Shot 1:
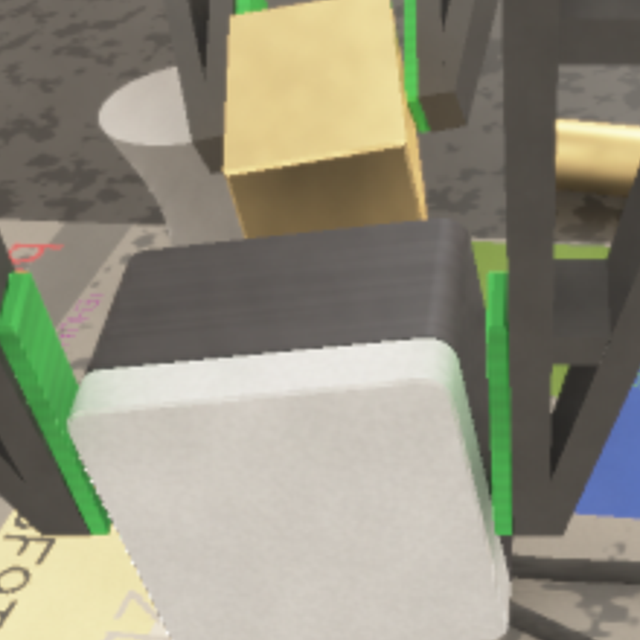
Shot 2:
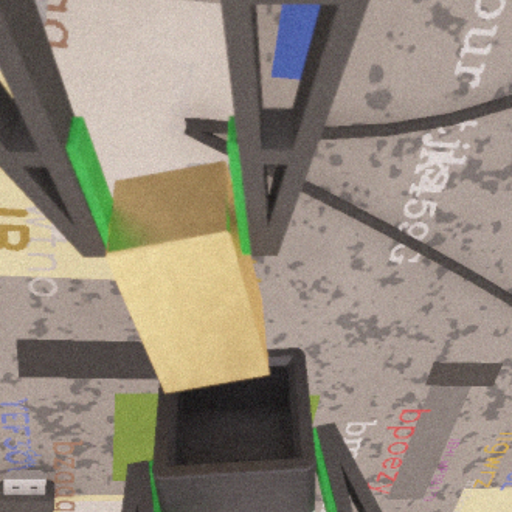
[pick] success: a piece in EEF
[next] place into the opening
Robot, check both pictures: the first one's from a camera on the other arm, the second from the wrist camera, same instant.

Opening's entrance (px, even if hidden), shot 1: (333, 369)
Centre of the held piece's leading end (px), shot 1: (334, 234)
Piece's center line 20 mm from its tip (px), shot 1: (330, 144)
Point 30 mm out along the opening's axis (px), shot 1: (364, 211)
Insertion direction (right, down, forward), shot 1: [-0.03, 0.72, -0.70]
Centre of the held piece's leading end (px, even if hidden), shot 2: (216, 345)
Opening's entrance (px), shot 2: (233, 407)
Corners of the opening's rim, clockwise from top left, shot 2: (178, 366), (287, 360), (294, 452), (173, 459)
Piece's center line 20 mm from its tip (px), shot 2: (193, 277)
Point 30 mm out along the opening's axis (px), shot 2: (226, 315)
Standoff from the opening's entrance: 2.3 cm
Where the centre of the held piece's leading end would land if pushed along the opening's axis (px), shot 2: (223, 414)
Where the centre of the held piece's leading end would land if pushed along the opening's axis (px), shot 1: (307, 359)

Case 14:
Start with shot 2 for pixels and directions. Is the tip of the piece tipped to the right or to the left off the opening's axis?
Right

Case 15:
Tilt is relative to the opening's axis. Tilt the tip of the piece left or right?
Left

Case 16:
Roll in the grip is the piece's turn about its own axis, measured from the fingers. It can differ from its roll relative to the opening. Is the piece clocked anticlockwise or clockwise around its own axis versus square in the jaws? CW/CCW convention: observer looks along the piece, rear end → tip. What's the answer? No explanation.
Anticlockwise

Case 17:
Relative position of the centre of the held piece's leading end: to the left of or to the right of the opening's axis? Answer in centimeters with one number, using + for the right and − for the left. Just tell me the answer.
-0.3

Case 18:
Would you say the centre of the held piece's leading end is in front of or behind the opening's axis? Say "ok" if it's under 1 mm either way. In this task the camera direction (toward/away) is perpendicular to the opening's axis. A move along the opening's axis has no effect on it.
In front

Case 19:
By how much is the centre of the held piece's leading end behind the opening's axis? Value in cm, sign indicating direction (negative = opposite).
-0.2

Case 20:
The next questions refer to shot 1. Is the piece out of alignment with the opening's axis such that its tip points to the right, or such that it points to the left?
Right

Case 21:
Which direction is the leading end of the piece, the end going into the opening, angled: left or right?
right

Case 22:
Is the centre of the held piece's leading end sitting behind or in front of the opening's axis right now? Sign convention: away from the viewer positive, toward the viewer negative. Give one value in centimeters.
-0.1
